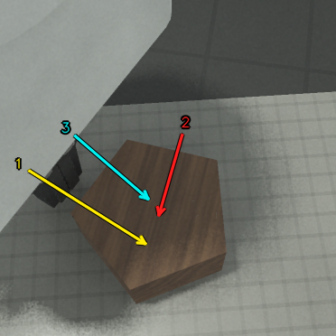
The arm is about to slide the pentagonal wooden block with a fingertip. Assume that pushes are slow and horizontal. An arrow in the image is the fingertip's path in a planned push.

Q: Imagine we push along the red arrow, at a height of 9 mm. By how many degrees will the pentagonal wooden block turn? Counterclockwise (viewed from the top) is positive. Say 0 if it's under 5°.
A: 0
